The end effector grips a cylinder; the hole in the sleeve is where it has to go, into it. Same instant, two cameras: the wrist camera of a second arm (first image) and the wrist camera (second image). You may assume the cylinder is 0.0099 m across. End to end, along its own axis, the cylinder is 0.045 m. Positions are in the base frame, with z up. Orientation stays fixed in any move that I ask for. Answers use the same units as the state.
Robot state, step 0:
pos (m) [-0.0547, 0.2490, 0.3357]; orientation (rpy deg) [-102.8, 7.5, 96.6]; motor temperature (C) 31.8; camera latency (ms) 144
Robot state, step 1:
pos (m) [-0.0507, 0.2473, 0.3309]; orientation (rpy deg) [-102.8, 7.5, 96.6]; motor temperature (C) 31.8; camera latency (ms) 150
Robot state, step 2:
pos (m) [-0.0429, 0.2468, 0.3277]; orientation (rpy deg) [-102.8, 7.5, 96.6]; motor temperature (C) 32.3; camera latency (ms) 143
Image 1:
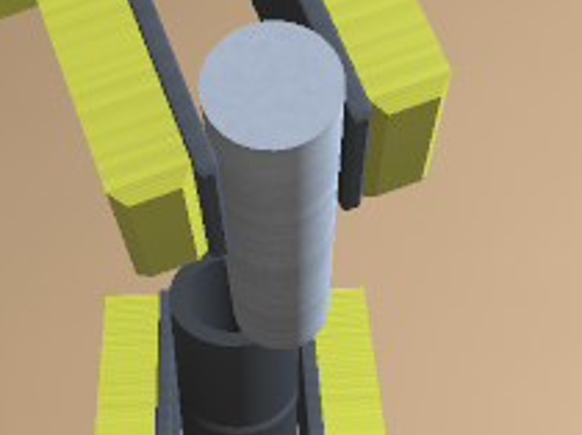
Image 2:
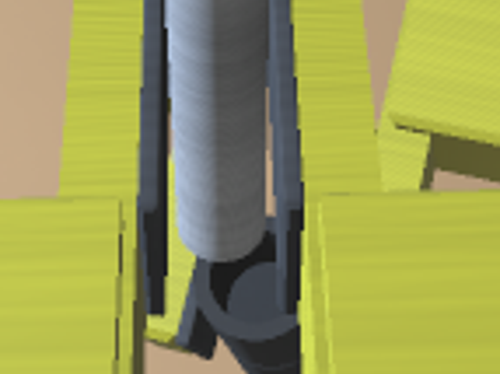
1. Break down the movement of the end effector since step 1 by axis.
[0.0078, -0.0005, -0.0032]
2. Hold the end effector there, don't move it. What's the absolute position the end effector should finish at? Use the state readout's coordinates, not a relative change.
[-0.0429, 0.2468, 0.3277]
